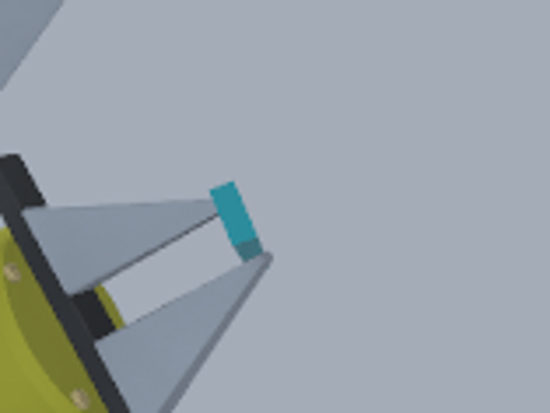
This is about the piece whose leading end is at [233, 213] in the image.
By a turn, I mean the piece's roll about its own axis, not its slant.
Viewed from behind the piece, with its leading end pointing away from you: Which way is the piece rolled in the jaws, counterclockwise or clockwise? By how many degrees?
counterclockwise, 7 deg
